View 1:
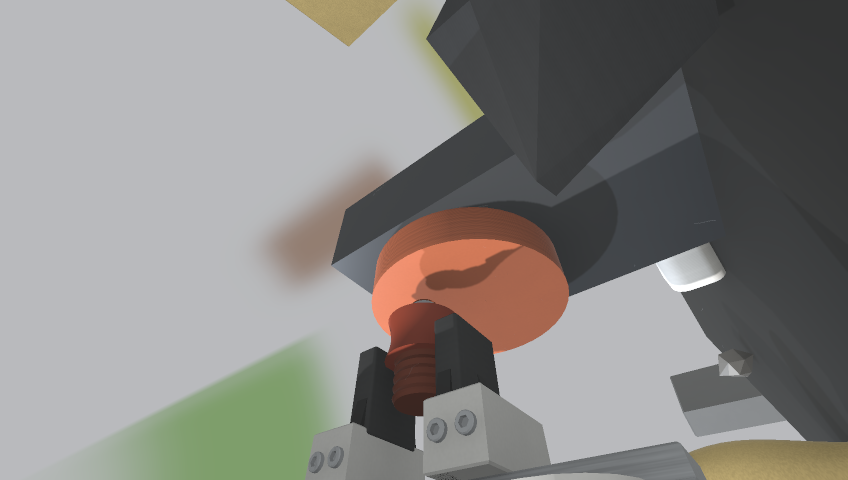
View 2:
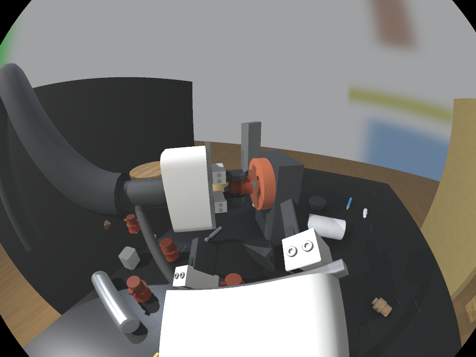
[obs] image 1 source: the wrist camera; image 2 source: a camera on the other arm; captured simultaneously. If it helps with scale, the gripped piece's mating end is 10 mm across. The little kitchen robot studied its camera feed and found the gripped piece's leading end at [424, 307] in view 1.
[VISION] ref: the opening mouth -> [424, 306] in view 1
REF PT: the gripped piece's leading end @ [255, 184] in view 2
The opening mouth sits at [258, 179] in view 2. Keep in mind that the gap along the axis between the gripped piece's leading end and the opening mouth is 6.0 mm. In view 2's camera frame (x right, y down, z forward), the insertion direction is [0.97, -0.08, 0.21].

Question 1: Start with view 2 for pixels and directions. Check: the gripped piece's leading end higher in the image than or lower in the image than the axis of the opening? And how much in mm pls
lower, 6.8 mm
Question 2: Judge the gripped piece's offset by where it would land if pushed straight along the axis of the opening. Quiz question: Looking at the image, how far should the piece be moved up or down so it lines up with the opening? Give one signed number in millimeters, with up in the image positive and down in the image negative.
+6.8 mm
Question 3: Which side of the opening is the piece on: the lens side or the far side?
the lens side
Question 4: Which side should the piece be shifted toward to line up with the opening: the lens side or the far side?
the far side
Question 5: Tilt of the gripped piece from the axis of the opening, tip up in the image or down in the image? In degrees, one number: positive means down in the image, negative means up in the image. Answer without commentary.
0.0
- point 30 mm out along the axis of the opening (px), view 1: [423, 376]
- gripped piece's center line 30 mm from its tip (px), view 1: [423, 383]
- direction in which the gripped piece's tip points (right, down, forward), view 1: [0.01, -0.69, 0.72]
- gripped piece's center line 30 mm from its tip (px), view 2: [234, 186]
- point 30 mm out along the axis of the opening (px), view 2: [237, 181]
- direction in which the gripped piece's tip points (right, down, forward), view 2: [0.97, -0.08, 0.21]
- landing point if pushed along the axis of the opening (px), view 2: [259, 183]
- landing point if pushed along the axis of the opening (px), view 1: [424, 295]
